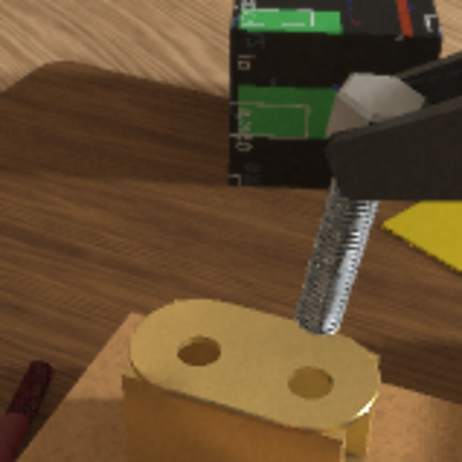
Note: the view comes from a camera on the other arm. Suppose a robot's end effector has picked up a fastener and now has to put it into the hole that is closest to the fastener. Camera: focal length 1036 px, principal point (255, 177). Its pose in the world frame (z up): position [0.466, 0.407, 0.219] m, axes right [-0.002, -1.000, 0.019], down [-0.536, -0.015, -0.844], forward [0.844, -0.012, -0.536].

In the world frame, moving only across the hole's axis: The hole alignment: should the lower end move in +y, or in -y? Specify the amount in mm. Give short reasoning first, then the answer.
Move right ≈ -0.5 mm, along [-0.09, -1.00, 0.00]
Move away from the camera ≈ 0.6 mm, along [1.00, -0.09, 0.00]
y: -0.5 × -1.0 + 0.6 × -0.09 = 0.4 mm
Answer: +y, 0.4 mm
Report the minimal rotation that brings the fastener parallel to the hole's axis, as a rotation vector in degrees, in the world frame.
[-9, 3, 0]
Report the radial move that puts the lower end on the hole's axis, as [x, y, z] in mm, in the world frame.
[0.7, 0.5, 0.0]
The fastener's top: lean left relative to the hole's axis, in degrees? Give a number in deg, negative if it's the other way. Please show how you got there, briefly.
Lower end at (316, 320)
50 mm back along its center line: (375, 126)
If it were straight, that would be at (330, 114)
The difference has a component of 45.4 px right
At about 5.4 px/mm, that's 45.4 / 5.4 = 8.4 mm
Its top leans asin(8.4 / 50) = 10° that way, so its lower end points left
Answer: -10
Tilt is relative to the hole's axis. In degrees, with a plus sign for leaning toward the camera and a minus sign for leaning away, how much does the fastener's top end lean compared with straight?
+2°
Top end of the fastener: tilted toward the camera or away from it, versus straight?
Toward
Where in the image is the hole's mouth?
(310, 382)
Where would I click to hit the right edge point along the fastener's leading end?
(338, 325)
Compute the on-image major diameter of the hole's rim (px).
46 px
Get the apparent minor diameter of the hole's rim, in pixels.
32 px
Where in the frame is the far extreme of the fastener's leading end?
(317, 305)
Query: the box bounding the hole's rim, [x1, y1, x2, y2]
[287, 366, 333, 399]
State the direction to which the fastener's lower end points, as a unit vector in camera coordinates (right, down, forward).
[-0.18, 0.80, 0.57]
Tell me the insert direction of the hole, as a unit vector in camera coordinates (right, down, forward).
[-0.02, 0.84, 0.54]
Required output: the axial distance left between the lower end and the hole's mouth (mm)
18.5 mm
